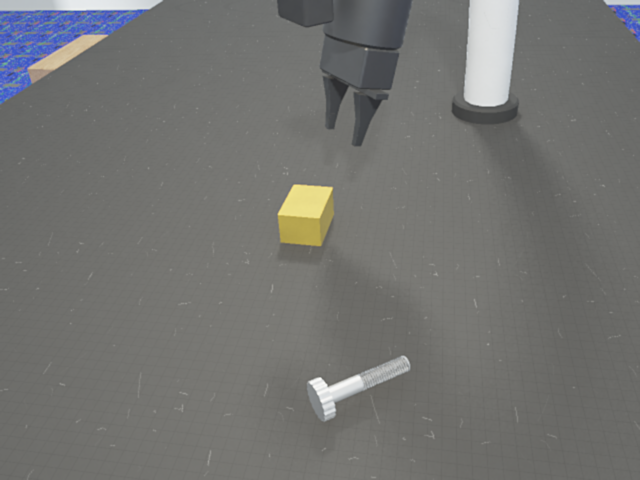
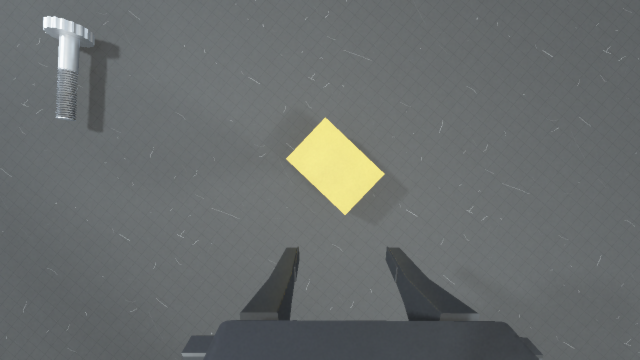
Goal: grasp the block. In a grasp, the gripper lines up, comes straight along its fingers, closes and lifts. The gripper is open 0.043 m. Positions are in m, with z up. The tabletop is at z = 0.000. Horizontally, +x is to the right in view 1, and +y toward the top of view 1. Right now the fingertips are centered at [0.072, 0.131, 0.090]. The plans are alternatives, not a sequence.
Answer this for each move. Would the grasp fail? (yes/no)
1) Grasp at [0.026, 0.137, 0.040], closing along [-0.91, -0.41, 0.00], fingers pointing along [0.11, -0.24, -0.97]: yes
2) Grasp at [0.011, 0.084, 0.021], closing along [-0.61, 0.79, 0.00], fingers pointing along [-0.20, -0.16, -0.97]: yes
